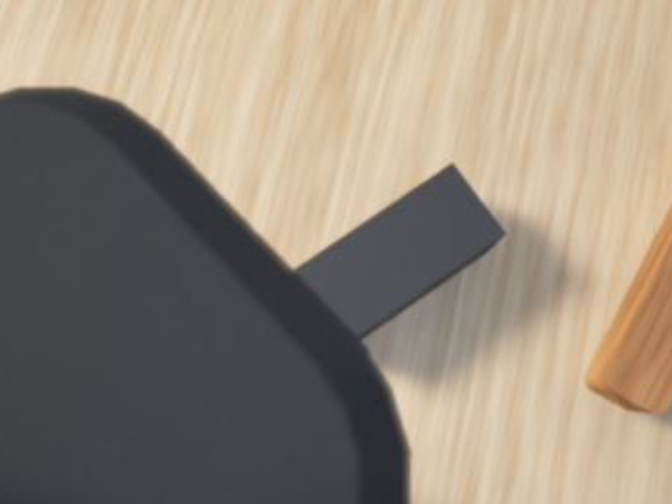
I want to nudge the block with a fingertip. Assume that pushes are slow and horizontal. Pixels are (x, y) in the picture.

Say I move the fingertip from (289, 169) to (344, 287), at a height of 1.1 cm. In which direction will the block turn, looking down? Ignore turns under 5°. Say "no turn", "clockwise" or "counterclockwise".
counterclockwise
